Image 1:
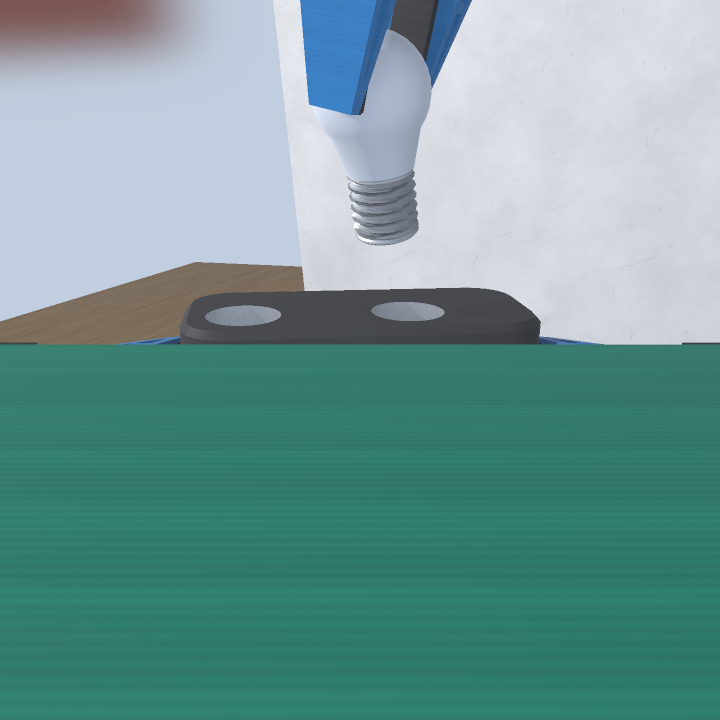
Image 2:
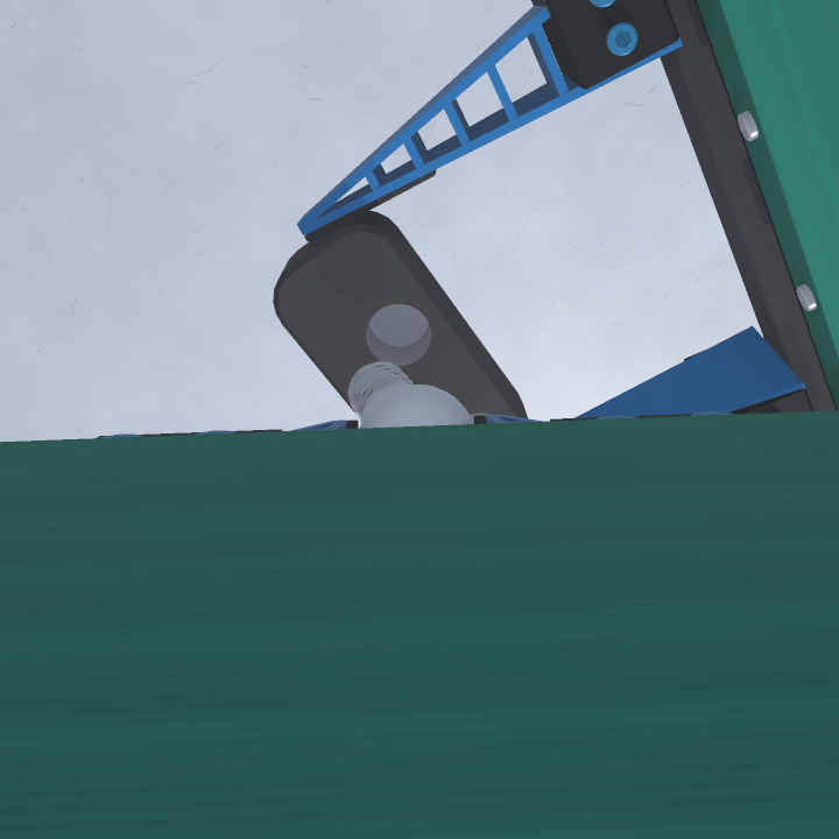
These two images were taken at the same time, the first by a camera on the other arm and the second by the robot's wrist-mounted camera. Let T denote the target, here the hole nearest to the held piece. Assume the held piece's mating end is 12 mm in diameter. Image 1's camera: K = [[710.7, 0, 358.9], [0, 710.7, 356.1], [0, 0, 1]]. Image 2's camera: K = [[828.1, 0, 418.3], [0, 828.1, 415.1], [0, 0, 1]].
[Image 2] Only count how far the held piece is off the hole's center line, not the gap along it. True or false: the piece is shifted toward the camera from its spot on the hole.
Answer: False
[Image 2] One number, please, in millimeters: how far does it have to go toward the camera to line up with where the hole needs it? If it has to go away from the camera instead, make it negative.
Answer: +6.6 mm
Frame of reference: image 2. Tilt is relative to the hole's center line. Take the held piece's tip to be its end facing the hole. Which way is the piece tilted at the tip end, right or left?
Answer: Left
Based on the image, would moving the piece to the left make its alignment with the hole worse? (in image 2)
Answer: Yes
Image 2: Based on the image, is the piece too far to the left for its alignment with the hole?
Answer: Yes
